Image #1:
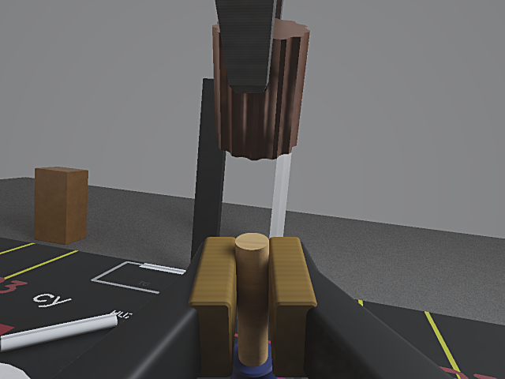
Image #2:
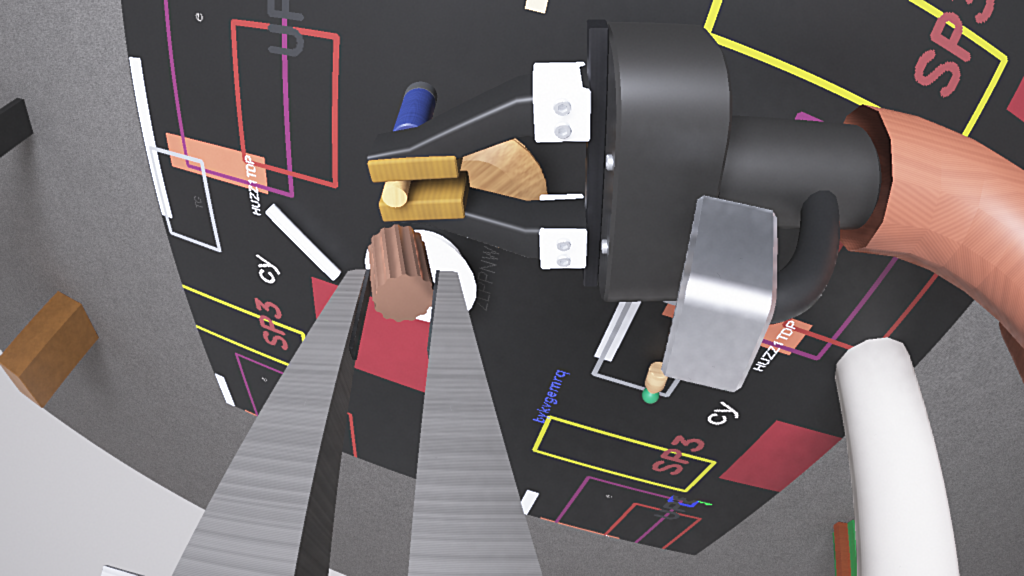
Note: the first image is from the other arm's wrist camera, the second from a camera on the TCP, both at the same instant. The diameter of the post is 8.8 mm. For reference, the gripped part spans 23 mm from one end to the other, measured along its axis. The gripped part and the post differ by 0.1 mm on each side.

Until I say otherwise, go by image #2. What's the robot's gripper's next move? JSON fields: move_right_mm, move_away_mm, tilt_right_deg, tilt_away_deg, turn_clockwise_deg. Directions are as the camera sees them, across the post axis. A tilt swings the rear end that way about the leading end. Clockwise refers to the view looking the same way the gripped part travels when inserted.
{"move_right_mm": -4.4, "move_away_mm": 3.0, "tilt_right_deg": -12, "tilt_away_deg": 7, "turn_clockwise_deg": 0}
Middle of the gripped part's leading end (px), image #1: (256, 139)
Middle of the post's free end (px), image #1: (252, 240)
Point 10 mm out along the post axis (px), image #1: (251, 205)
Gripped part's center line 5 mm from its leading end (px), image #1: (257, 118)
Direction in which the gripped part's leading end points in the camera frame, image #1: [-0.03, 0.81, 0.58]
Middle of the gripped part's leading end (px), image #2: (396, 248)
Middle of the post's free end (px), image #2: (394, 197)
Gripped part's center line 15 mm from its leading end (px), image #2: (401, 280)
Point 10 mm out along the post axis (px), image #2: (390, 215)
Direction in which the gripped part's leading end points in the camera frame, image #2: [-0.25, -0.66, 0.71]
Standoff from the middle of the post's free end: 28 mm
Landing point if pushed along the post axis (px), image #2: (408, 193)
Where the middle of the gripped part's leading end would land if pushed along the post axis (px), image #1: (256, 251)
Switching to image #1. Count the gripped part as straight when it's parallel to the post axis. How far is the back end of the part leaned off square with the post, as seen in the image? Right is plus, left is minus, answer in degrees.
2°
